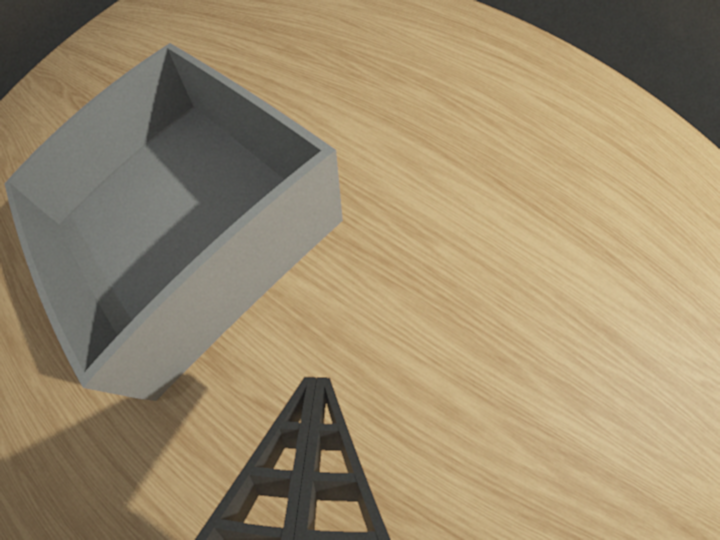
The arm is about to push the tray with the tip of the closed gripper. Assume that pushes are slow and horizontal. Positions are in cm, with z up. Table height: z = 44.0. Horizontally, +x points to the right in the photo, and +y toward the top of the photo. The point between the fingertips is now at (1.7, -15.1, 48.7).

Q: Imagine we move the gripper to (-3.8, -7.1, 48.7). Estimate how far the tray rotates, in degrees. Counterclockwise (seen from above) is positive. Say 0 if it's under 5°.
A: 11
